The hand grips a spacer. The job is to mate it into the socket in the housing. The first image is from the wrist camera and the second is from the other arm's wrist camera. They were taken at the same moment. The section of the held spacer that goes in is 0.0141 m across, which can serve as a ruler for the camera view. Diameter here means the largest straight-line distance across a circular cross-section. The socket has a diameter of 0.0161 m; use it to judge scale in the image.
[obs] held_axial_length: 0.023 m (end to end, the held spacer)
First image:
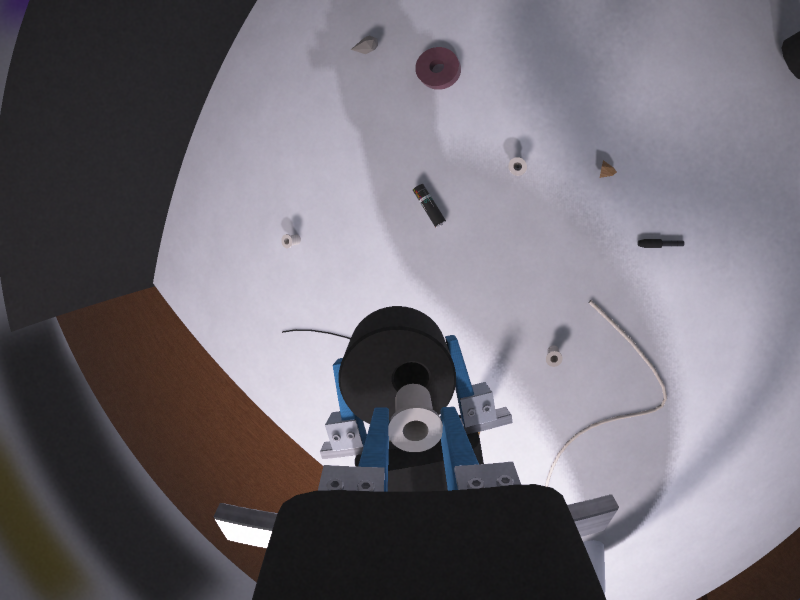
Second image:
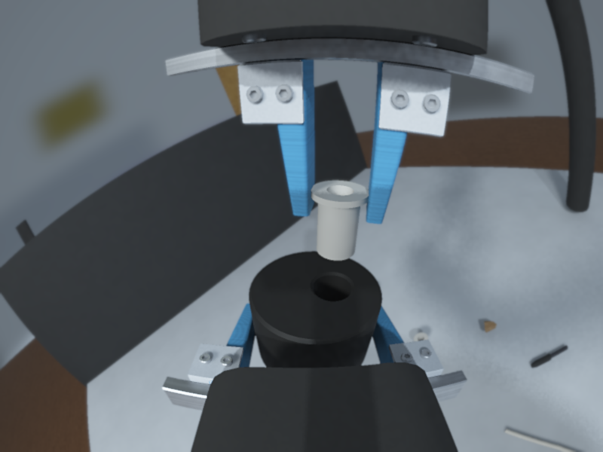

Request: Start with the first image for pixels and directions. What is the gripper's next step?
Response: It's lined up and straight, so guide it straight in.
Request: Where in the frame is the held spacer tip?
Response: (413, 399)
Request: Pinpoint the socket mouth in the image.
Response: (411, 379)
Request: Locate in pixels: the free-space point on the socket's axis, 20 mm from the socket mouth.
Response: (413, 401)
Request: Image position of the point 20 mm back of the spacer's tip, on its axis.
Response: (415, 426)
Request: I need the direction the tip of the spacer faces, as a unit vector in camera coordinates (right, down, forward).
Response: [0.00, -0.19, 0.98]
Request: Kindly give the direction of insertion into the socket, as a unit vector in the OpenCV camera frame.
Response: [0.00, -0.19, 0.98]
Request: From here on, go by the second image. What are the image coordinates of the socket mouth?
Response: (332, 285)
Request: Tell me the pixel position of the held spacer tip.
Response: (335, 248)
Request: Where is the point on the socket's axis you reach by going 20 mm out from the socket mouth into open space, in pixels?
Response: (336, 244)
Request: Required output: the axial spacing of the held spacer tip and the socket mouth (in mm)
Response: 18.3 mm
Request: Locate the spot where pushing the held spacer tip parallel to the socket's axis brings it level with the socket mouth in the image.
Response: (332, 285)
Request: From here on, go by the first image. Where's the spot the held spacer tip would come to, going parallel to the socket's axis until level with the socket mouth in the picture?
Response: (411, 379)
